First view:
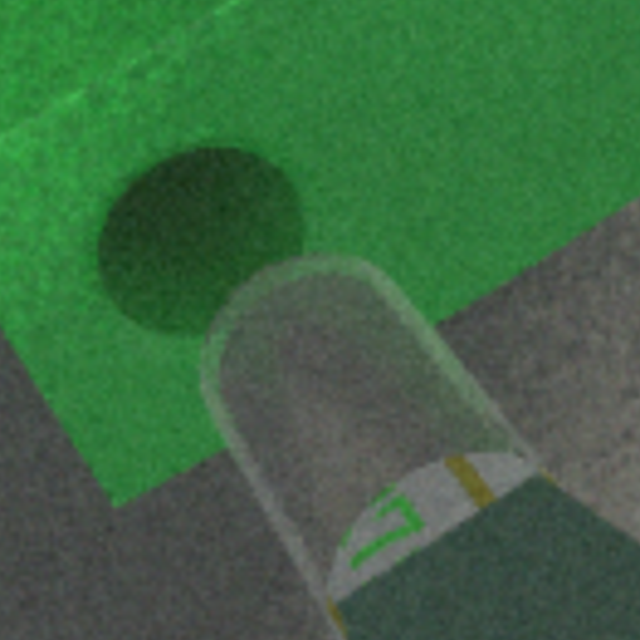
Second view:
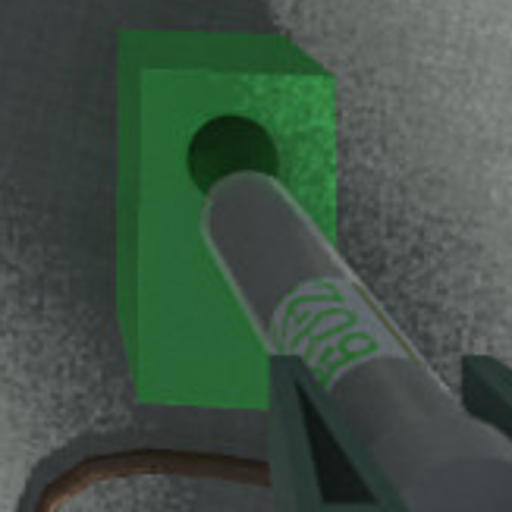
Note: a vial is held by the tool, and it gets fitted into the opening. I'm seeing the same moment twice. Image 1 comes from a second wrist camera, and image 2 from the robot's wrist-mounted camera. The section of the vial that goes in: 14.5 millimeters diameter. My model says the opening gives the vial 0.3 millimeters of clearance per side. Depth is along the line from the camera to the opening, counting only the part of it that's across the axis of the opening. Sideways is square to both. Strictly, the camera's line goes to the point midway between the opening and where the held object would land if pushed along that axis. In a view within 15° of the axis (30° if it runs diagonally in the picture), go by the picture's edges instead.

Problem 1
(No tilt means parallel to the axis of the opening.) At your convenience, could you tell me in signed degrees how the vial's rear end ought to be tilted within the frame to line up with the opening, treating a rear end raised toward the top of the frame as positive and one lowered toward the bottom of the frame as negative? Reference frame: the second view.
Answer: +3°
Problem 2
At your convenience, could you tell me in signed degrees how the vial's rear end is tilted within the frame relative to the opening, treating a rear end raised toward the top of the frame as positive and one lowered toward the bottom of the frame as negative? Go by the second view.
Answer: -3°
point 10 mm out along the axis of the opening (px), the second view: [251, 188]
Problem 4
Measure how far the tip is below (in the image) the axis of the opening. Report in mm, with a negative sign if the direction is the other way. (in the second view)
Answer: 2.6
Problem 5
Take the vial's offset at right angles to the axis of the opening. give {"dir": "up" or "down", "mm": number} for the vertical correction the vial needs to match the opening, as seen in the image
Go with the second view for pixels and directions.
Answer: {"dir": "up", "mm": 2.6}
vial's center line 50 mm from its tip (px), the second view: [411, 458]
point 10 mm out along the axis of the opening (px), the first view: [241, 322]
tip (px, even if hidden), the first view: [303, 349]
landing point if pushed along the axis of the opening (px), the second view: [224, 180]
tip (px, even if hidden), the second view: [245, 216]
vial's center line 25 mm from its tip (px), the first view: [424, 526]
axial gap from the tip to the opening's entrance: 13.9 mm
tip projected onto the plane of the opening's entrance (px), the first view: [251, 253]
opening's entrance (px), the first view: [207, 253]
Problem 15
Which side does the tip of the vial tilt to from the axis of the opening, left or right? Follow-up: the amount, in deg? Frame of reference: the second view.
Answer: left, 4 degrees
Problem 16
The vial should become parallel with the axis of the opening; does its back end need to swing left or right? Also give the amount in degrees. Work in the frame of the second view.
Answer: left, 4 degrees
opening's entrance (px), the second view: [235, 164]
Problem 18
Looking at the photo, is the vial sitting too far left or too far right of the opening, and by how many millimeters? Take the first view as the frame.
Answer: Too far right, 2.7 mm
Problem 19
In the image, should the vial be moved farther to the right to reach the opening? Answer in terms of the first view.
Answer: No
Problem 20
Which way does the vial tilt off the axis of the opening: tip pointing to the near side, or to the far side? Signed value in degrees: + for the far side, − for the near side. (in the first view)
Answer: 4
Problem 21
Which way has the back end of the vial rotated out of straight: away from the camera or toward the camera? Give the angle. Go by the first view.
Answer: Toward the camera, 4°
